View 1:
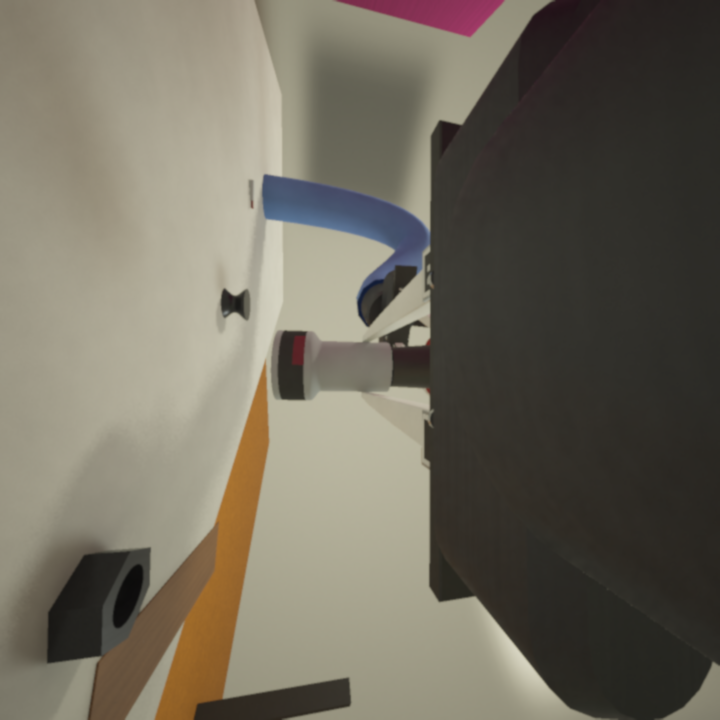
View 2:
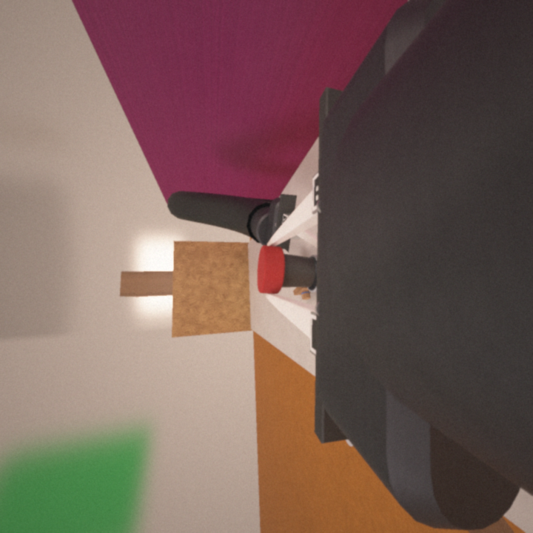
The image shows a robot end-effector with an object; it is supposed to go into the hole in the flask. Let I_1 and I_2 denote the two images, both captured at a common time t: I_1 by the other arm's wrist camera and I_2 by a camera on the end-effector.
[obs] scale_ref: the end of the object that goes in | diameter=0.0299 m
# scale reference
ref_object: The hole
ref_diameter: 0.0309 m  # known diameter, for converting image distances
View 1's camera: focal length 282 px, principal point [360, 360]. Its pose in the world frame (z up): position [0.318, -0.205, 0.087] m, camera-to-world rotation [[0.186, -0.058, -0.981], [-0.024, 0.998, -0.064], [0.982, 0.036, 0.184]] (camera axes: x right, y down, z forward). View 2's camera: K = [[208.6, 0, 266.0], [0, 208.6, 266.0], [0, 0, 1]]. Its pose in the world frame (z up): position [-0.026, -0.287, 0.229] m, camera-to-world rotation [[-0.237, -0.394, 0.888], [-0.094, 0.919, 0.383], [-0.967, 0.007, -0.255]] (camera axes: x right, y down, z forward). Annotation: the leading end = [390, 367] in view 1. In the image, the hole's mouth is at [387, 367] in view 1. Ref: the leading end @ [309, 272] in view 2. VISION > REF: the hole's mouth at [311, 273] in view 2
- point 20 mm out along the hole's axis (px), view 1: [415, 368]
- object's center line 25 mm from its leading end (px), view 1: [425, 366]
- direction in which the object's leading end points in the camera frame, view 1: [-1.00, 0.01, -0.09]
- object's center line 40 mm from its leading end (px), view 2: [266, 269]
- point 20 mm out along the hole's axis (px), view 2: [290, 272]
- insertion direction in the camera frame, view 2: [0.98, 0.04, 0.17]
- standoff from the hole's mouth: 1 mm
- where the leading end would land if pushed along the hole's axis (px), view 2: [310, 272]
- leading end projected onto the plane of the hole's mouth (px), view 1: [388, 367]
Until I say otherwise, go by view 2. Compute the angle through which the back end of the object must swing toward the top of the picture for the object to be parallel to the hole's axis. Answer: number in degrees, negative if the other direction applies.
-2
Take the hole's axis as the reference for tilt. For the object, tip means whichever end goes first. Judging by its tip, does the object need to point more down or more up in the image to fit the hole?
up
